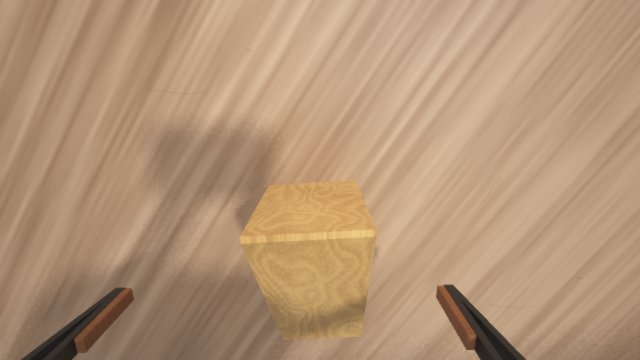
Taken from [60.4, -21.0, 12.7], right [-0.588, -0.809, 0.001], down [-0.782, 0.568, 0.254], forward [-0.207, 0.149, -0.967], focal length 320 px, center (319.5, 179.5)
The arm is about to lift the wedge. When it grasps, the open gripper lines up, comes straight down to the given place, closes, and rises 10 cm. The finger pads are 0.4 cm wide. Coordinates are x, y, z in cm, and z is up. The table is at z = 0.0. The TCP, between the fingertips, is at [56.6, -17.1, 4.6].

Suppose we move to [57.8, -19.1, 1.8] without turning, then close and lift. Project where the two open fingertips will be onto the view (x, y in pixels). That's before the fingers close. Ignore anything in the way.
[196, 190] and [439, 188]

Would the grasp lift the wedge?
No
